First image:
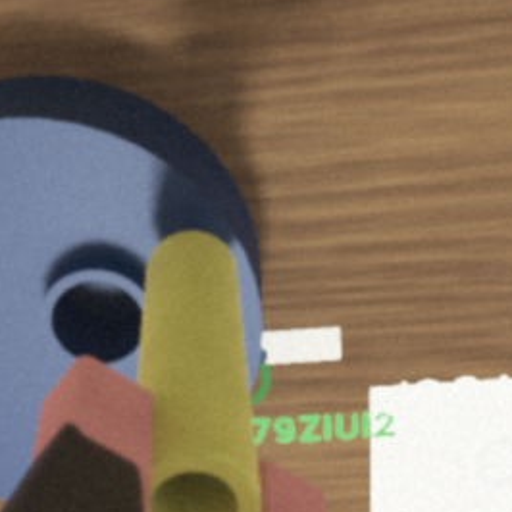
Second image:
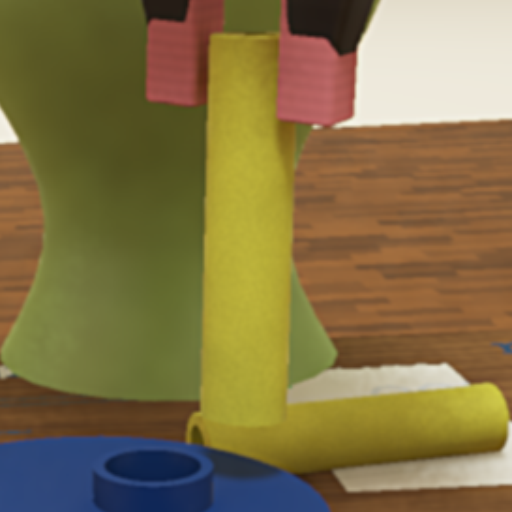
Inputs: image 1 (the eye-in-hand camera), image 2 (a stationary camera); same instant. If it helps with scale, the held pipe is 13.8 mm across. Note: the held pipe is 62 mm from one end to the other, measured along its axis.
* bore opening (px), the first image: (97, 323)
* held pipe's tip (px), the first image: (192, 274)
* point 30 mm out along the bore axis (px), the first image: (73, 428)
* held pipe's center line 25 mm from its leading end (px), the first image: (192, 347)
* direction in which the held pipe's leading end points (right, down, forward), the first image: [0.01, -0.51, 0.86]
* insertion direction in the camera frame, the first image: [0.05, -0.56, 0.83]
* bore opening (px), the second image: (152, 465)
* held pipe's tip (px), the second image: (243, 415)
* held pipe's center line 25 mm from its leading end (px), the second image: (247, 264)
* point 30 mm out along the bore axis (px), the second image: (148, 281)
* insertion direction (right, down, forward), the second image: [0.05, 0.98, 0.19]
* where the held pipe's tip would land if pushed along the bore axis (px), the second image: (243, 441)
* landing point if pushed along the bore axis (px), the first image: (193, 261)

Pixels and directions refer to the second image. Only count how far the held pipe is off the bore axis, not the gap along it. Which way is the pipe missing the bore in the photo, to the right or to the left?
It's missing it to the right.

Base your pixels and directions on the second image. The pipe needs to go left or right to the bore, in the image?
Left

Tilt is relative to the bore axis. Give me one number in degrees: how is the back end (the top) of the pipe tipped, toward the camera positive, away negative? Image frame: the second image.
-4°

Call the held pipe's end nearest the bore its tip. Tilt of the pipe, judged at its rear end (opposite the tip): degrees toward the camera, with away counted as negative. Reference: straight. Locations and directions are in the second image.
-4°

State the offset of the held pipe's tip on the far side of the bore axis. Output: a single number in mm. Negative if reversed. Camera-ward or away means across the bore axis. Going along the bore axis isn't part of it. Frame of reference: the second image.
12

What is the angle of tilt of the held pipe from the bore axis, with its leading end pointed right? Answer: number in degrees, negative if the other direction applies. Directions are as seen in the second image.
-2

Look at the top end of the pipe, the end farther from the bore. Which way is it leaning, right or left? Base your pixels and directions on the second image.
Right

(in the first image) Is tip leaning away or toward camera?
away

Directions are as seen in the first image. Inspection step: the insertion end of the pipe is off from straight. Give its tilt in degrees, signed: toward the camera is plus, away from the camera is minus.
-4°
